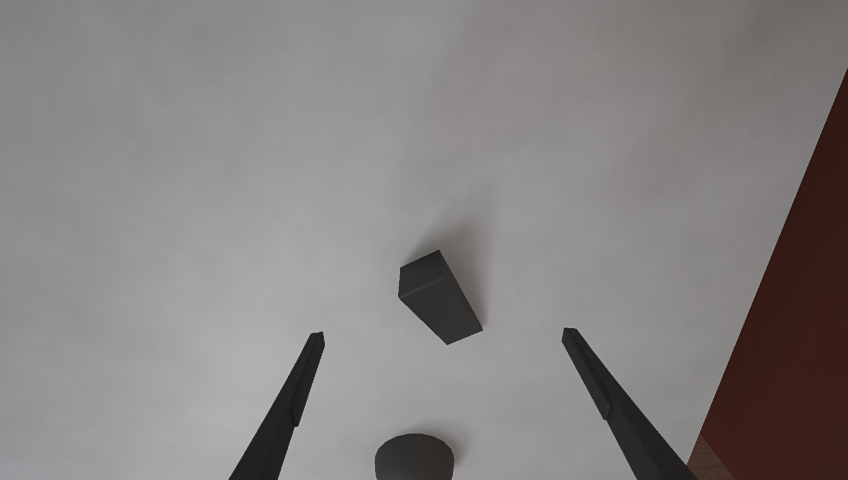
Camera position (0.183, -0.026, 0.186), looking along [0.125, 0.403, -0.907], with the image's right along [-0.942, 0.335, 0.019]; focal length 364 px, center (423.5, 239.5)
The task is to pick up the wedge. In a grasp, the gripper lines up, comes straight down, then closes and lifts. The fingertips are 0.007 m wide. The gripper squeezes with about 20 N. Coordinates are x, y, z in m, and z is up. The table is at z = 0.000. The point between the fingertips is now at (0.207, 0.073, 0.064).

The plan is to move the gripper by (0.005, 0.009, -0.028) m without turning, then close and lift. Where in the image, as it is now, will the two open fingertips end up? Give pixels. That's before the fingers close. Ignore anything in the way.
(335, 316) and (534, 312)

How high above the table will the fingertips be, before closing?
0.036 m

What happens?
The fingers miss it, and close on air.

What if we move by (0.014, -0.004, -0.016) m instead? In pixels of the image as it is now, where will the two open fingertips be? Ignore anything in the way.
(301, 317) and (517, 313)

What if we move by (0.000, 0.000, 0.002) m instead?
(323, 342) and (564, 337)

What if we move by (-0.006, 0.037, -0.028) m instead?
(378, 352) and (568, 348)

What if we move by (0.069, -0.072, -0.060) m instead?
(167, 193) and (362, 191)

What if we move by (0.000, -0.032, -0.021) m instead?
(302, 251) and (531, 247)

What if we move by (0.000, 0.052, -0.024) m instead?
(377, 379) and (563, 375)

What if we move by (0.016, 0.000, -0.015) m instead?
(299, 326) and (515, 322)

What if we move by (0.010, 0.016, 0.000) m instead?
(320, 371) and (547, 366)
